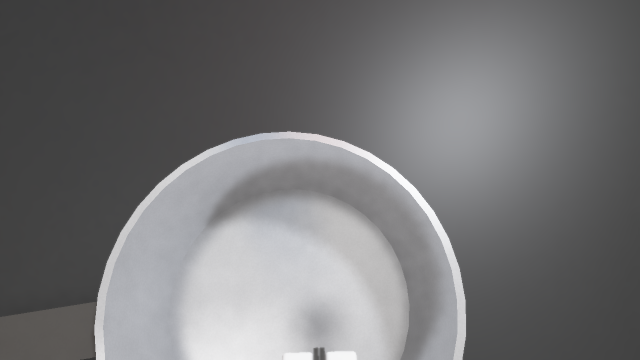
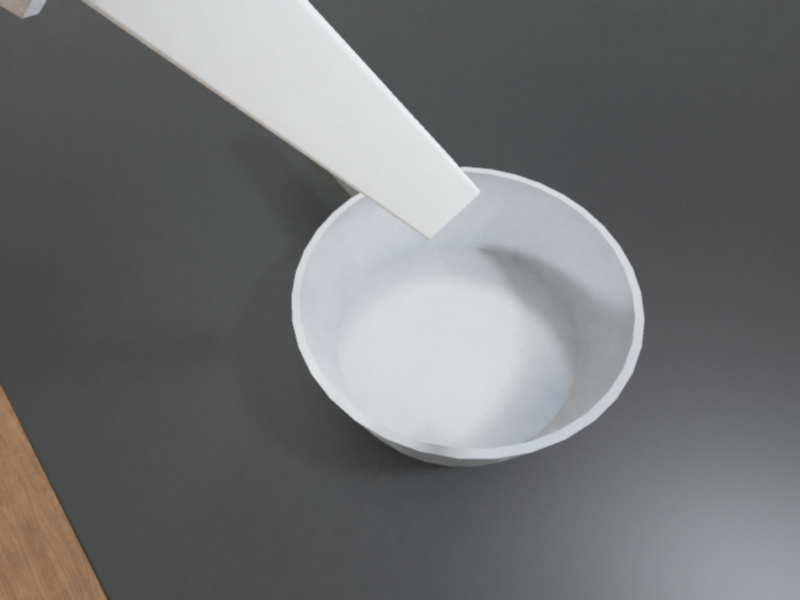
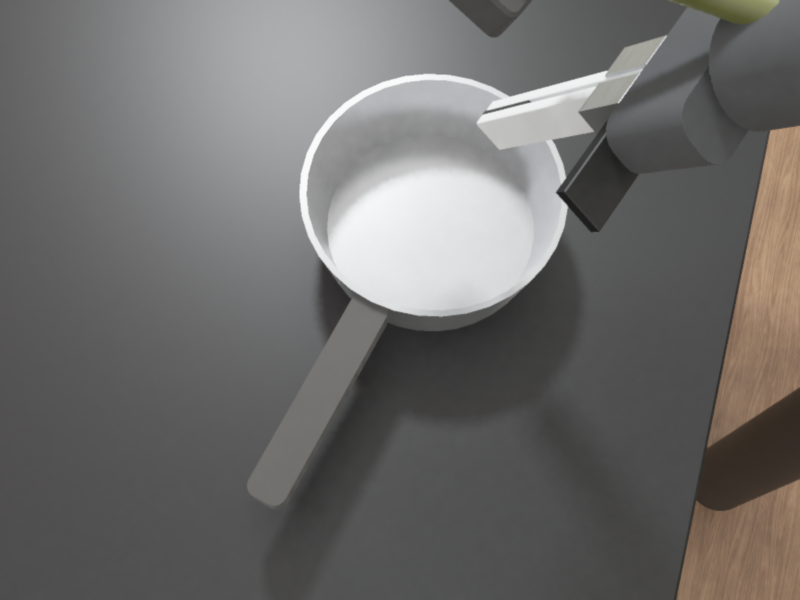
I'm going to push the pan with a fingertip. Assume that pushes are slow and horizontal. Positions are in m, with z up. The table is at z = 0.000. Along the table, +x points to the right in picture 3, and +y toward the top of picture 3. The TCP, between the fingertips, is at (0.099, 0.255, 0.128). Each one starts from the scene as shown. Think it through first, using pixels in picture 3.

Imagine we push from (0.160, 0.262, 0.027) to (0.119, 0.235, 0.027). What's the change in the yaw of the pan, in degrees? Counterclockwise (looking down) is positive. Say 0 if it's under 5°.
Center of mass: (425, 225)
Path: (579, 201) to (512, 242)
Looking along the push, its line passes 0.039 m left of the center of mass.
Pushing on the left turns it clockwise.
Answer: -15

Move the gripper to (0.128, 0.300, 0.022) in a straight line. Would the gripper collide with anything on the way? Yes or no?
Path of the gripper's tip: (495, 126) to (521, 148)
Height above the table: 0.128 m to 0.022 m
After 0.090 m, a finger hits the pan at (546, 142).
Answer: Yes

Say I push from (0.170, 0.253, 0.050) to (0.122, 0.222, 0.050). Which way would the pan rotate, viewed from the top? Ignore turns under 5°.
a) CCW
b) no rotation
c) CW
Center of mass: (425, 225)
Path: (603, 198) to (522, 246)
Looking along the push, its line passes 0.051 m left of the center of mass.
Pushing on the left turns it clockwise.
Answer: c

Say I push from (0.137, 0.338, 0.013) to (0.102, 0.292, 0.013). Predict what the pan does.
Center of mass: (425, 225)
Path: (532, 102) to (479, 165)
Looking along the push, its line passes 0.001 m left of the center of mass.
That leaves almost no lever to turn it.
Answer: It slides along with almost no turn.

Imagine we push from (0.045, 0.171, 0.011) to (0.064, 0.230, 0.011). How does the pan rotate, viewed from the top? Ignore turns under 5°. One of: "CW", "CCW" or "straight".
Center of mass: (425, 225)
Path: (388, 352) to (419, 259)
Looking along the push, its line passes 0.002 m right of the center of mass.
That leaves almost no lever to turn it.
Answer: straight
